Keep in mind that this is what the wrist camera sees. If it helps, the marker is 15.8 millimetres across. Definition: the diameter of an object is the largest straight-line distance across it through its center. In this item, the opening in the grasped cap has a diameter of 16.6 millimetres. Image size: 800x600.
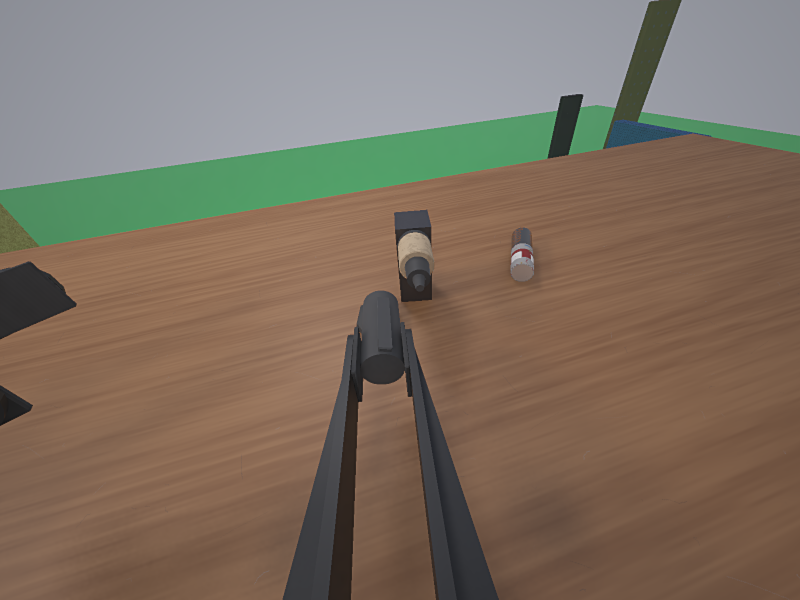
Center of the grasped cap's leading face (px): (380, 304)
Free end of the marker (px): (420, 288)
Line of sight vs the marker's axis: 37°
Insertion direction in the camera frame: [-0.03, -0.63, 0.78]
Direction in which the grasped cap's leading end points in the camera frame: [-0.07, -0.58, 0.81]
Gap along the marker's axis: 14 mm
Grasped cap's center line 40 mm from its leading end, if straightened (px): (379, 362)

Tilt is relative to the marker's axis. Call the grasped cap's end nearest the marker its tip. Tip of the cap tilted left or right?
Left

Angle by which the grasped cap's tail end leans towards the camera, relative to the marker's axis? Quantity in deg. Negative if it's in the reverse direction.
3

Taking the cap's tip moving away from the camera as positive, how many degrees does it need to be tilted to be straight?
-3°
